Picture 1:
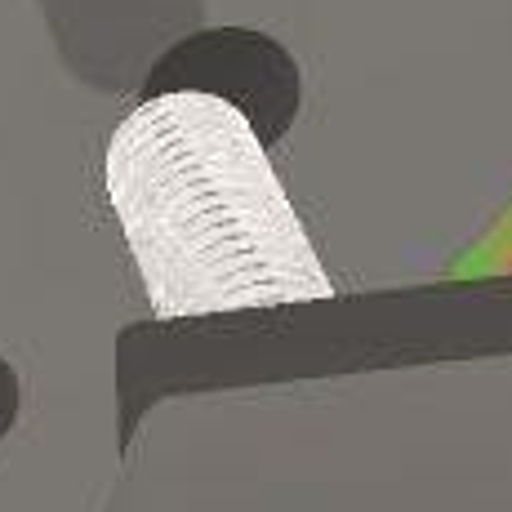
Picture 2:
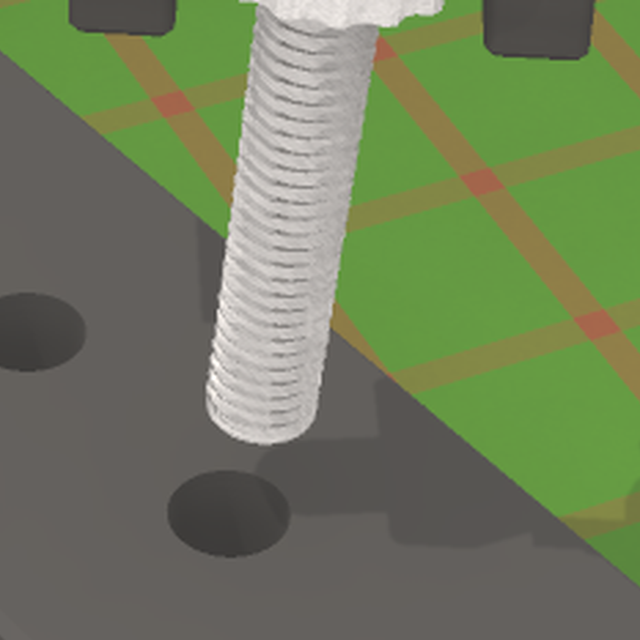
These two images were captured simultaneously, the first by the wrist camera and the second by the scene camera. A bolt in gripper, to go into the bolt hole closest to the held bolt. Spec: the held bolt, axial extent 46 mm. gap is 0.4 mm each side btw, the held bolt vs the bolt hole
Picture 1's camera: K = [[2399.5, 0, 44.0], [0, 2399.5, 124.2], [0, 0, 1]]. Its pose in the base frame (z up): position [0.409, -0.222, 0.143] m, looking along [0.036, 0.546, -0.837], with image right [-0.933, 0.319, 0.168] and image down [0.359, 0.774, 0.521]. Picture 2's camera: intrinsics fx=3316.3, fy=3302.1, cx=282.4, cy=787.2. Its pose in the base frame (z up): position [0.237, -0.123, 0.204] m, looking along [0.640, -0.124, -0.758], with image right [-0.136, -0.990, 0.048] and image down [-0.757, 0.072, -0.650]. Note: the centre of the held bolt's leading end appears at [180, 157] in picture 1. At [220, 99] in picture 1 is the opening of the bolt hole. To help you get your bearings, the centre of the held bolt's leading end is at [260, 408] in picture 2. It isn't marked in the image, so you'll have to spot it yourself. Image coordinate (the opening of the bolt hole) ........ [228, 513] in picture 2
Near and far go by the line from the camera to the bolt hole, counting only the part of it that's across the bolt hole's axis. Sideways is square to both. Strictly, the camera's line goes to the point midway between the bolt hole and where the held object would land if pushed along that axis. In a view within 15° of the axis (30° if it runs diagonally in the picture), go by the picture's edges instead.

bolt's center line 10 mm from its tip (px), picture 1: [223, 259]
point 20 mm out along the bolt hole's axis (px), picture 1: [319, 320]
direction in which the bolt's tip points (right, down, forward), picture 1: [-0.16, -0.47, 0.87]
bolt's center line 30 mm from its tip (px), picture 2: [310, 65]
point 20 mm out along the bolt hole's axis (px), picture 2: [239, 301]
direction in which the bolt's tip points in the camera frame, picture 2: [-0.11, 0.65, 0.75]
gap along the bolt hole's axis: 7.1 mm
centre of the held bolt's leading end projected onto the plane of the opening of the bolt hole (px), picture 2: [255, 480]
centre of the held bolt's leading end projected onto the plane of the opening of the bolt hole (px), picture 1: [151, 86]
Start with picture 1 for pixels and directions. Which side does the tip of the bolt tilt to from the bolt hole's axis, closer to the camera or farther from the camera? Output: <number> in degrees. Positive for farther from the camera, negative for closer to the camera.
4
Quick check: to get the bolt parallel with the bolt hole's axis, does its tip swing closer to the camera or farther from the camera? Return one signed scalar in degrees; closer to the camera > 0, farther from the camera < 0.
4
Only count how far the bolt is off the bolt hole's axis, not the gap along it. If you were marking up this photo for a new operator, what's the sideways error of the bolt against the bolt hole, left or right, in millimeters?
Left, 3.1 mm
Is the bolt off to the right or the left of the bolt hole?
It's off to the left.
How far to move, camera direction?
2.5 mm away from the camera.
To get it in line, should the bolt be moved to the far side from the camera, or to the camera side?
To the far side from the camera, 2.5 mm.
